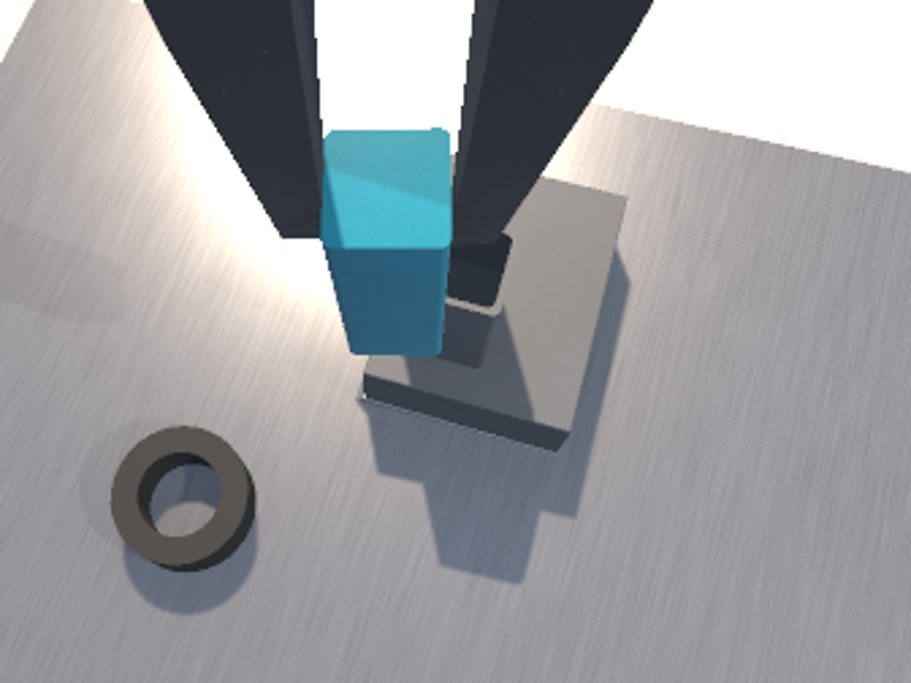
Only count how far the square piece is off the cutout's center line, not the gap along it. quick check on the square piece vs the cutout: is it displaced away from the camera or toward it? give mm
toward the camera, 27.0 mm
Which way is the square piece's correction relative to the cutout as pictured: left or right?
Right
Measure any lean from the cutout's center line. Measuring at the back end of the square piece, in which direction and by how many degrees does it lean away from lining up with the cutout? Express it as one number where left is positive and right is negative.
+2°
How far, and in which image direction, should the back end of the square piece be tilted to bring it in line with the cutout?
2° to the right
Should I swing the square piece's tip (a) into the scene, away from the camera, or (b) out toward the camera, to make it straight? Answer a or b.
b
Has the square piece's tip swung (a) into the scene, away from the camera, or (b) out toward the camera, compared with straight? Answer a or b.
a
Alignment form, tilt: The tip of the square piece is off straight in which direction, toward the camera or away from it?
The tip is off straight by 6° away from the camera.
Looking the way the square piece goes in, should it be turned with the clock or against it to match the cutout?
With it
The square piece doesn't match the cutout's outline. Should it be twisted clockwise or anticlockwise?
clockwise
